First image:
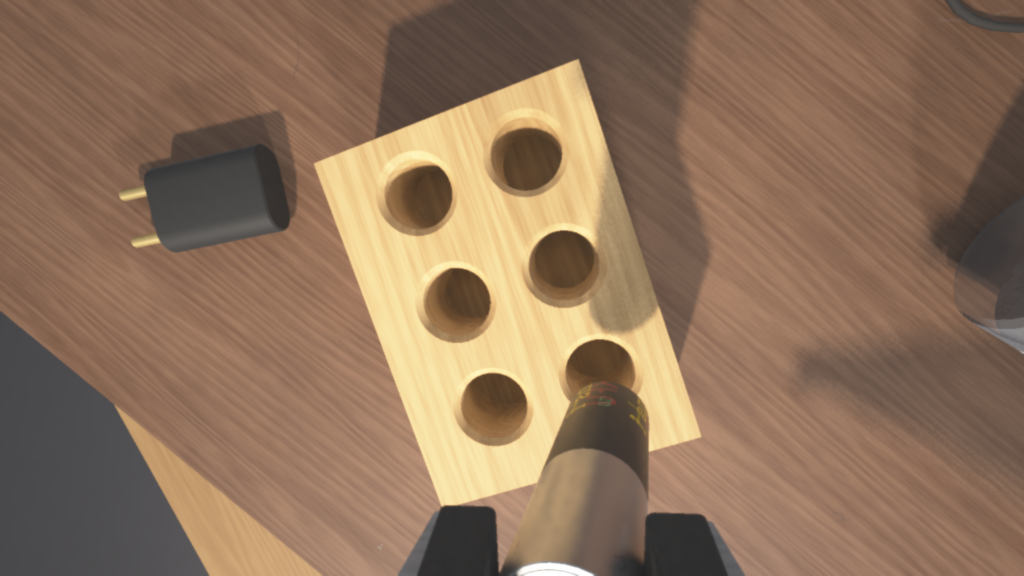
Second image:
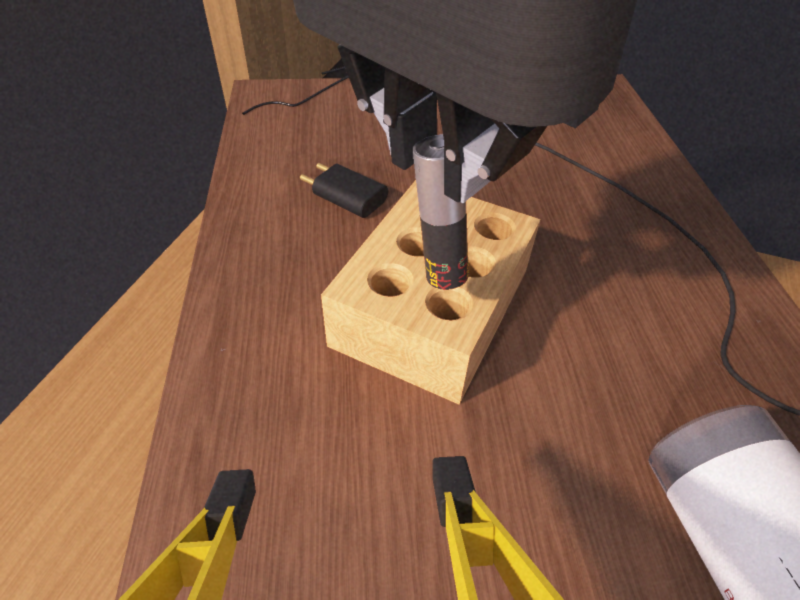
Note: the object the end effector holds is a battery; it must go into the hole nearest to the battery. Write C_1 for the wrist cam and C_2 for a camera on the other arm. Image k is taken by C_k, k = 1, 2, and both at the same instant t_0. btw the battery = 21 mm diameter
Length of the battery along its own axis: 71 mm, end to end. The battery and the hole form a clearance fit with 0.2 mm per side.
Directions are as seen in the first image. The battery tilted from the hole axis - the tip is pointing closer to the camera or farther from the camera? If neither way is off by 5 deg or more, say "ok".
ok
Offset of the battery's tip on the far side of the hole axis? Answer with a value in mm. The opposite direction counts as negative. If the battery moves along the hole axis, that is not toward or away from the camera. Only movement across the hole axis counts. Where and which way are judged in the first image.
4.9
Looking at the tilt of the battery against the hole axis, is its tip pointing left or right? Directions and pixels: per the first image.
Right
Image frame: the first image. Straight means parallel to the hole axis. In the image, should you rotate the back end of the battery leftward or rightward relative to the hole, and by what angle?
Rightward, 9°
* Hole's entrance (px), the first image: (600, 374)
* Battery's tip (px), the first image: (607, 419)
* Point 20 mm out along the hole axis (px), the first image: (605, 396)
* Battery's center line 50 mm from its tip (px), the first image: (582, 540)
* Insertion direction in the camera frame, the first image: [0.11, -0.12, 0.99]
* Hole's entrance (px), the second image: (449, 302)
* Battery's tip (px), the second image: (447, 276)
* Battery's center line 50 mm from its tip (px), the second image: (441, 188)
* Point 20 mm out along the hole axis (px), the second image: (452, 275)
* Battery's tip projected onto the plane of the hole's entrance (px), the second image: (443, 307)
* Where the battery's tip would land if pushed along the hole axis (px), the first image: (601, 390)
